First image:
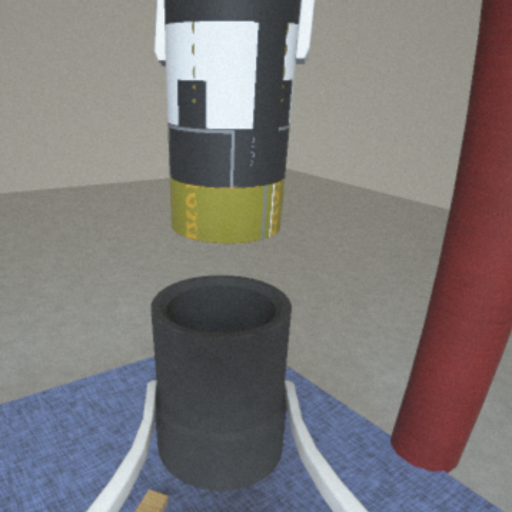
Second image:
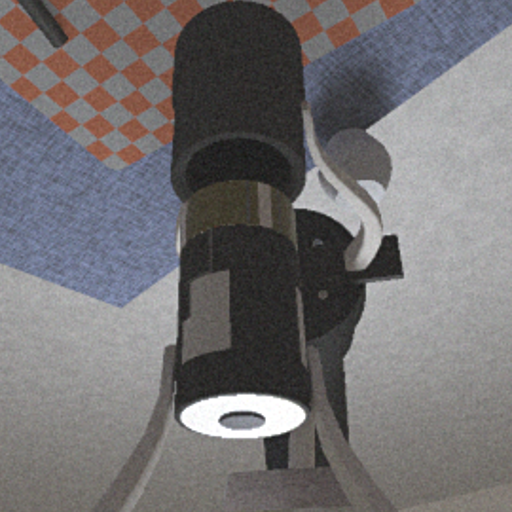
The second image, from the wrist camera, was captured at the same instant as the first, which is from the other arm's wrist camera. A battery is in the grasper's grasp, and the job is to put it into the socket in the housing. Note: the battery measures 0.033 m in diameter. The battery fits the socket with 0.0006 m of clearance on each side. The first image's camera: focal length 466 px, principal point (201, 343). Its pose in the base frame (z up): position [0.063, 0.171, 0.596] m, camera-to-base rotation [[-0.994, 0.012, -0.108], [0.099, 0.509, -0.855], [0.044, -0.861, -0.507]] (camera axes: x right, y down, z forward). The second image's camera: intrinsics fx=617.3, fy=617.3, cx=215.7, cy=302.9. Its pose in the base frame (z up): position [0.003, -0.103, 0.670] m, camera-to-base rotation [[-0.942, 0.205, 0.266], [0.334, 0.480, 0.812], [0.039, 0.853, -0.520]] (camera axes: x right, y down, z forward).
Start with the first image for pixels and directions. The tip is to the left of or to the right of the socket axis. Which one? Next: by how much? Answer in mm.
1.2 mm right
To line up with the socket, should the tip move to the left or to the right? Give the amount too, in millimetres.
1.2 mm left
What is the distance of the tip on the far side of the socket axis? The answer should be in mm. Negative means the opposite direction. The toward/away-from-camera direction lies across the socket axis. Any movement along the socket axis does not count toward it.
8.8
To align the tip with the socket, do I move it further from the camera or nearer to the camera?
nearer
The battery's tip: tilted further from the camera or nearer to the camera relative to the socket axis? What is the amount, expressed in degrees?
0 deg
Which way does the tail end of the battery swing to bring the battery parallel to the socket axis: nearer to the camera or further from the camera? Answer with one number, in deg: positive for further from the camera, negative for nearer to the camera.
0
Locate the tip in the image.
(225, 226)
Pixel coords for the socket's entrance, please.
(220, 302)
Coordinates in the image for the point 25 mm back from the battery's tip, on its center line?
(228, 136)
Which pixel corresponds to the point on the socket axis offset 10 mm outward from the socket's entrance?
(221, 272)
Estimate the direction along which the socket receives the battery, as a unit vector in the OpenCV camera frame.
[0.02, 0.85, 0.52]
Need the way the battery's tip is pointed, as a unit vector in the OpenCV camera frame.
[0.00, 0.85, 0.52]
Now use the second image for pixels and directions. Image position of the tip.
(237, 217)
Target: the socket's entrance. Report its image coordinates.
(238, 181)
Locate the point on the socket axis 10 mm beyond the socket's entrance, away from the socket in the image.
(238, 205)
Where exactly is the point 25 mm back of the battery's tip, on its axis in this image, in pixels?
(239, 290)
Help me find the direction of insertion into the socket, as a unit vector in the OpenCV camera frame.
[0.02, -0.87, 0.50]
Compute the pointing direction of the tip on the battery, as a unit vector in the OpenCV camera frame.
[0.00, -0.87, 0.50]
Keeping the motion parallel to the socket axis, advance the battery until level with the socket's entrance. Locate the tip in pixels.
(237, 162)
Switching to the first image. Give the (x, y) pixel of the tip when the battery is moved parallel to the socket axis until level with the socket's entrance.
(224, 290)
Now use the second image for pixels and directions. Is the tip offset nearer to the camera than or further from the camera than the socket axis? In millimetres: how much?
8.8 mm nearer
